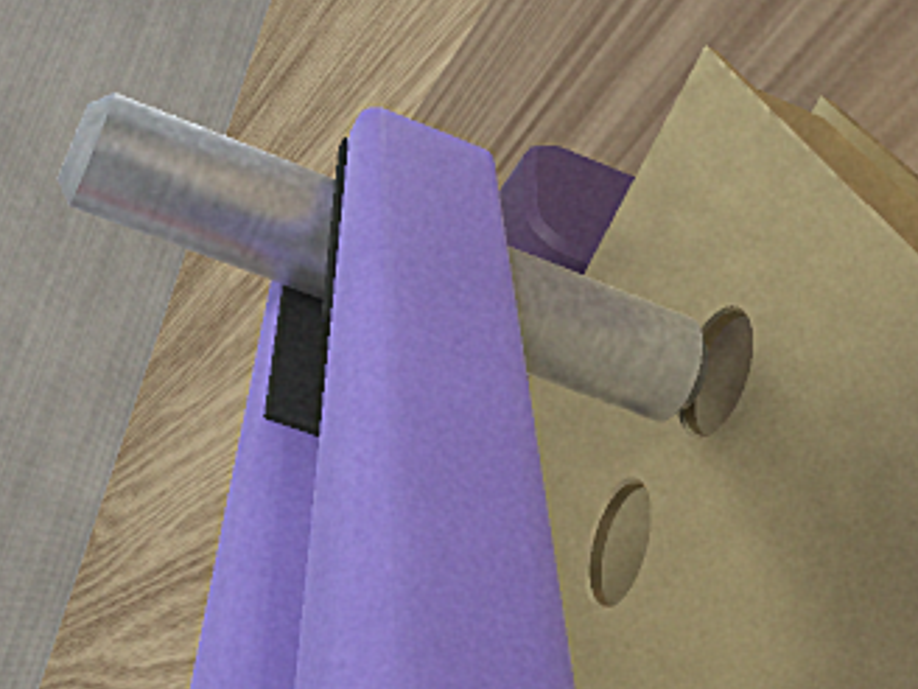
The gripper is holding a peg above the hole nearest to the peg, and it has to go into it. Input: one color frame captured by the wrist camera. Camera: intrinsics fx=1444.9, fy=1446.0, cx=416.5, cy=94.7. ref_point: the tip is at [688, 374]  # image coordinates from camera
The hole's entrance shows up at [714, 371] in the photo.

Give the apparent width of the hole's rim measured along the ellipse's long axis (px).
129
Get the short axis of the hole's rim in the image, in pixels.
61
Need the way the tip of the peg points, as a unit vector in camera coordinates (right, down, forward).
[0.90, 0.37, 0.22]
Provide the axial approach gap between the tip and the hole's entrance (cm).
0.11
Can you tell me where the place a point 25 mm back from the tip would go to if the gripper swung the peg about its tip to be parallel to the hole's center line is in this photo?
[485, 298]
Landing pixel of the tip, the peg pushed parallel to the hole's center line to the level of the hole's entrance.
[697, 378]
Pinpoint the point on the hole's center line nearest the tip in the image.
[705, 367]
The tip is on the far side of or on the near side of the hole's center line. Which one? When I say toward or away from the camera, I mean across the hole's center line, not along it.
Far side
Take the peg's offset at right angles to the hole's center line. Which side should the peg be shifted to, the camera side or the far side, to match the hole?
The camera side, 3.2 mm.
